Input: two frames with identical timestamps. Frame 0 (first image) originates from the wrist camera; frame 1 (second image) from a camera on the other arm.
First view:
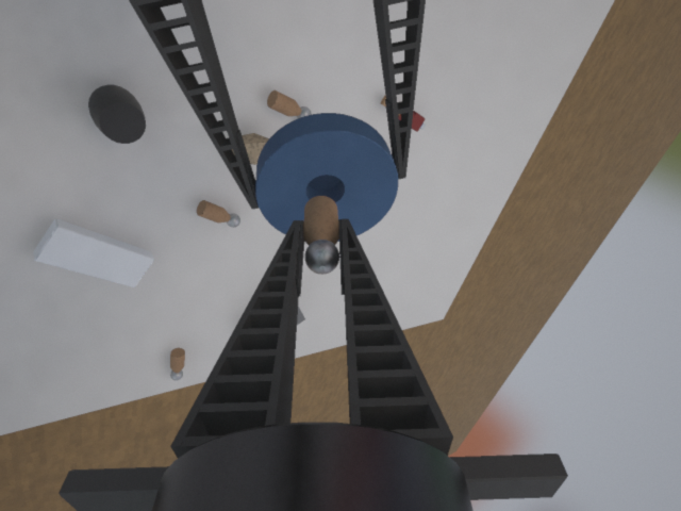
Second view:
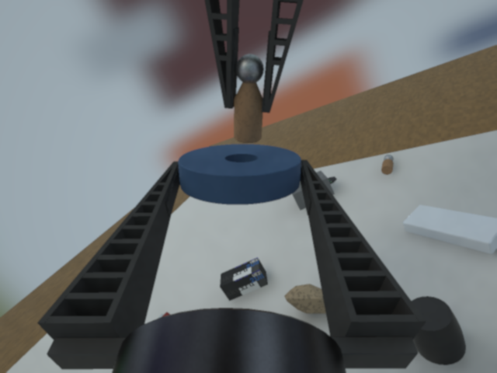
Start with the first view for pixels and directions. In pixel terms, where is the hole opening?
(325,190)
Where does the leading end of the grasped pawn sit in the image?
(321,210)
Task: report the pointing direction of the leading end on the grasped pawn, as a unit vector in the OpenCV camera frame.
[-0.05, -0.60, 0.80]
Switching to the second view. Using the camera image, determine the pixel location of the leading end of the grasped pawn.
(247,137)
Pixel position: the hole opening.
(241,157)
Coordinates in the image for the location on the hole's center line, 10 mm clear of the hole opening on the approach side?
(241,141)
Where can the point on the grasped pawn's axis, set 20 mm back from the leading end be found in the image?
(248,104)
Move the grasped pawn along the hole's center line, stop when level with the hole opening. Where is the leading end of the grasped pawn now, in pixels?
(247,157)
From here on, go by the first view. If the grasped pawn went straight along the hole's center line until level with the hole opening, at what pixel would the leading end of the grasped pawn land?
(318,194)
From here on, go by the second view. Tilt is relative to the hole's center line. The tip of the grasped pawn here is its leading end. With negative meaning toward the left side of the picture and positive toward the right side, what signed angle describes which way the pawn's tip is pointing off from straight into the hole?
-2°
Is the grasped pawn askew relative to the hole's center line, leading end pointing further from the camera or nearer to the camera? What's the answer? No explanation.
further
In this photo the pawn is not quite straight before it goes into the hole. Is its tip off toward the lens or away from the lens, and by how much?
Away from the lens, 12°
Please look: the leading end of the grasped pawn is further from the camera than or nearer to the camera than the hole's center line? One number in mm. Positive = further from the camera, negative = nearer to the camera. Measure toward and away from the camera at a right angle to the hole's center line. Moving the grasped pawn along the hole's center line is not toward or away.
1.7
